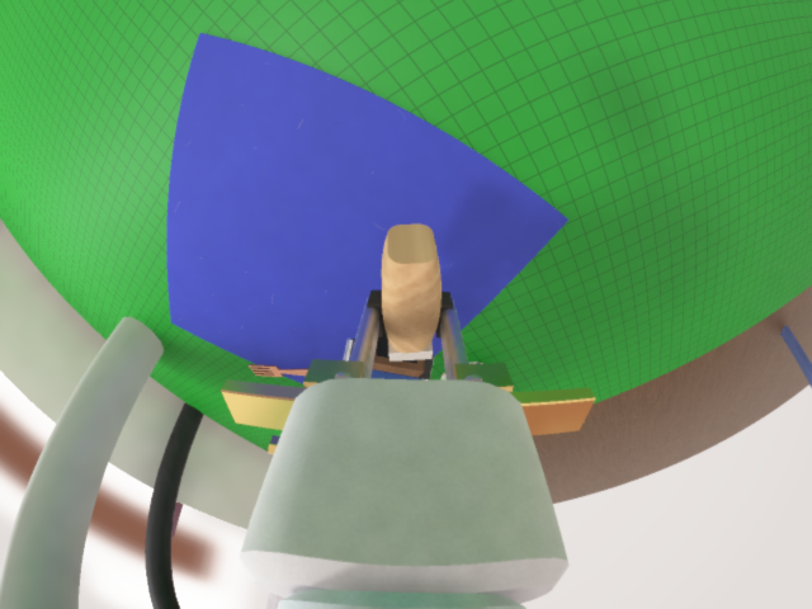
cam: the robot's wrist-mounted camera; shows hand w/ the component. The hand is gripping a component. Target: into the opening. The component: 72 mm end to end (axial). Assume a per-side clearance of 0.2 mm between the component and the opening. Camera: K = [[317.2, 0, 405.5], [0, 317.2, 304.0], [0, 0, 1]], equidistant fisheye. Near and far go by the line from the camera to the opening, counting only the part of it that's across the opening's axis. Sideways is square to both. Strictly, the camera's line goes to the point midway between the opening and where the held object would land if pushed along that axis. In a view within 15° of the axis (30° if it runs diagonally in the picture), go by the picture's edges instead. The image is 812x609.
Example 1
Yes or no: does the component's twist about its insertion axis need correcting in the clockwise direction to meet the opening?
Yes
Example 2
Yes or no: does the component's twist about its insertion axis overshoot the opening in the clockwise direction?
No
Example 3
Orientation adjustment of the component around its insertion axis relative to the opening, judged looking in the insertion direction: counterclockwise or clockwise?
clockwise
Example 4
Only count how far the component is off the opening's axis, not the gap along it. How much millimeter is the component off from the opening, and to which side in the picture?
5.6 mm to the right
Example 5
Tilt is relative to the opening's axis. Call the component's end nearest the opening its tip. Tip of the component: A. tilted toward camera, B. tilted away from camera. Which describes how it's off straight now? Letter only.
B
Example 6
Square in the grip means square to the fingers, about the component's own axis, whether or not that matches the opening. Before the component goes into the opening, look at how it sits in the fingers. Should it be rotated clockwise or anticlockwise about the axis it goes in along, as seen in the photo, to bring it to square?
It should be rotated clockwise.
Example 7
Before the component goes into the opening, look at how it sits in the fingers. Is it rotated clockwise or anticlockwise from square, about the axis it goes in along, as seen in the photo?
It's rotated anticlockwise from square.
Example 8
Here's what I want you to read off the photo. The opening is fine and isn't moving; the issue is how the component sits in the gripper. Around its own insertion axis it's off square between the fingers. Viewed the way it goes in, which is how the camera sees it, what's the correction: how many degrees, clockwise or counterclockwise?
4.7 degrees clockwise
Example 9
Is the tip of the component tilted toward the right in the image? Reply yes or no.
yes
